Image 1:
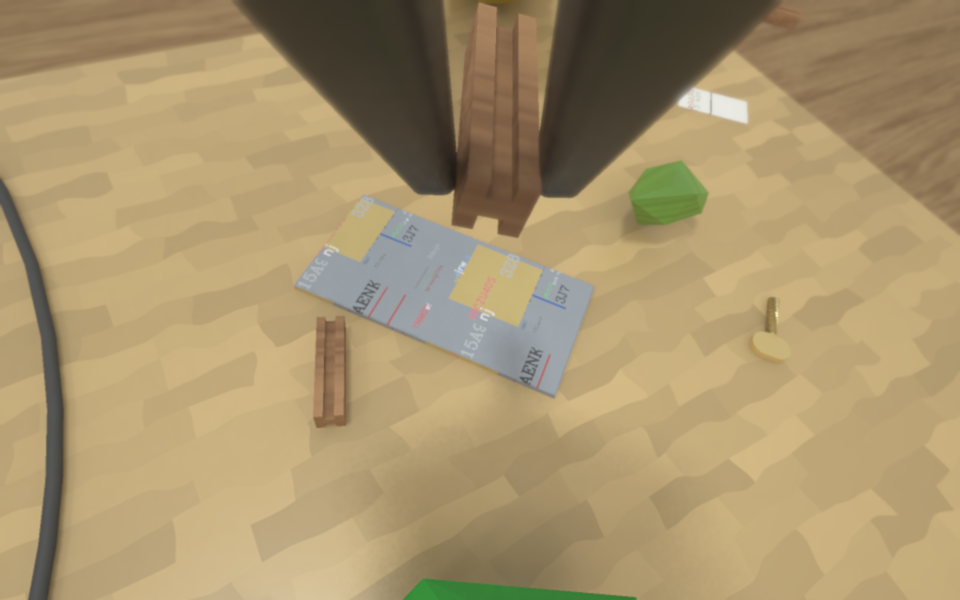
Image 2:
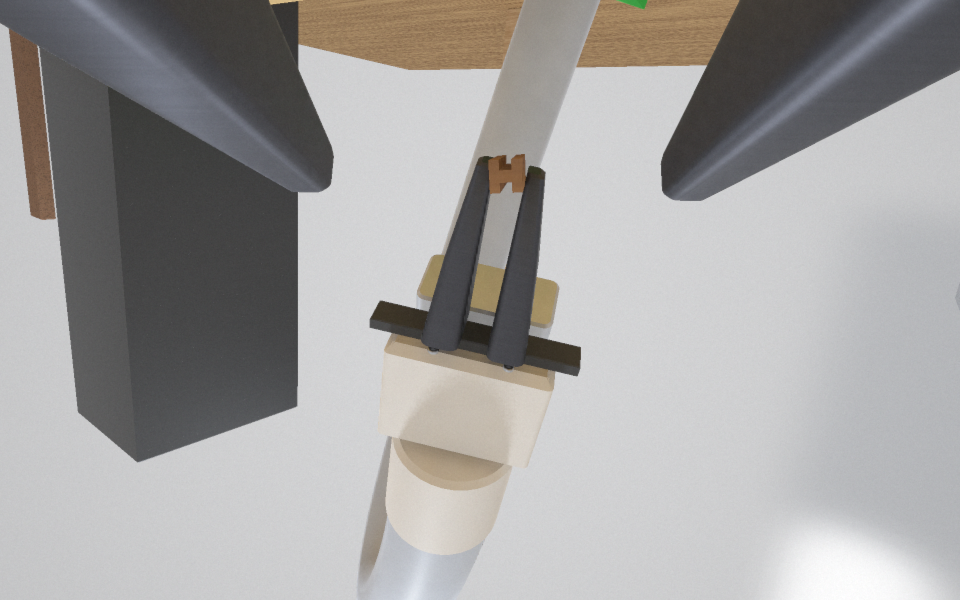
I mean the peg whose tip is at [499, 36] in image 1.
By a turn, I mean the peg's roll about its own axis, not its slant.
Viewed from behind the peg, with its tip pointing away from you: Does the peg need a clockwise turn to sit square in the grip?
no
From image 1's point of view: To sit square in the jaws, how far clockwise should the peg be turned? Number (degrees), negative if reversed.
-15.0
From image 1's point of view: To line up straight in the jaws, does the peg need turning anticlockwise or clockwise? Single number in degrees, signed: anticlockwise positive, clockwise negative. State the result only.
+15.0
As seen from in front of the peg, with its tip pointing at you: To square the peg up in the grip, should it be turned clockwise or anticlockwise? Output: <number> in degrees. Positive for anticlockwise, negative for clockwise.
-15.0
